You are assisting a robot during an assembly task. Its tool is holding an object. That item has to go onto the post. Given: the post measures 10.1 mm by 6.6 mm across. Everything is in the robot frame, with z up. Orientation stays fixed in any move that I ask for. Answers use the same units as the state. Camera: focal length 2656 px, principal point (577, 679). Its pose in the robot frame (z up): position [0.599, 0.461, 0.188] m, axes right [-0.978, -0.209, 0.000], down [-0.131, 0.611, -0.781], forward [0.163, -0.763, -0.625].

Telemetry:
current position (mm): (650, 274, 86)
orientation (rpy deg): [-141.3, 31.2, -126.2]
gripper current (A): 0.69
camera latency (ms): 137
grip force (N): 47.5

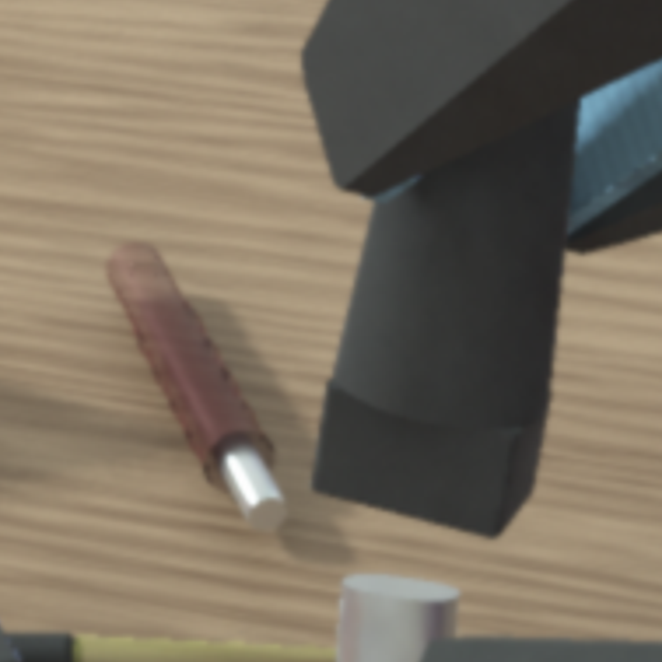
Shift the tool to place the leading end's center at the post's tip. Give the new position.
(651, 278, 79)
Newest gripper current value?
0.69 A
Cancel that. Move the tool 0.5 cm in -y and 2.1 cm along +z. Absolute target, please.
(650, 269, 107)
